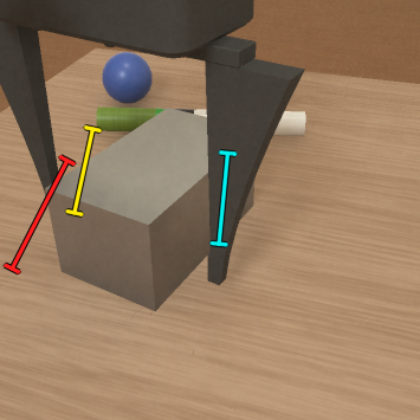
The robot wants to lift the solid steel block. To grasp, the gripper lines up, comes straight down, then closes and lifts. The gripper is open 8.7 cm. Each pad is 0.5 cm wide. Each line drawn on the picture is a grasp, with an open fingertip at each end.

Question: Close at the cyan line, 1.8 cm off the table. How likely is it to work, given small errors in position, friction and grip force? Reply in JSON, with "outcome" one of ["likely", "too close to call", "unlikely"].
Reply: {"outcome": "unlikely"}
